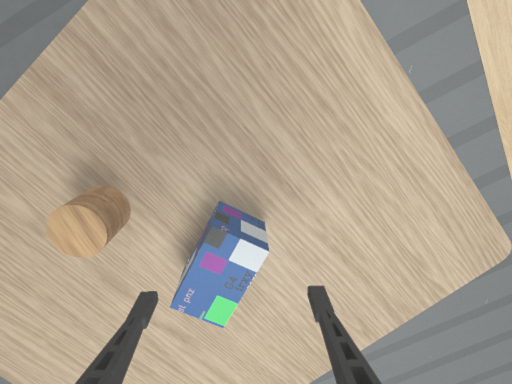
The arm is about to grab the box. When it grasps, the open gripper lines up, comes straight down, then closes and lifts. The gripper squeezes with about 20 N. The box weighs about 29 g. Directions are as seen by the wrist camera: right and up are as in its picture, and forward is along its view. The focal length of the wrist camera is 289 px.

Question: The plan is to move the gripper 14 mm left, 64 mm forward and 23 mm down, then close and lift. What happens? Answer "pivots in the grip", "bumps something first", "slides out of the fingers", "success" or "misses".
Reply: slides out of the fingers
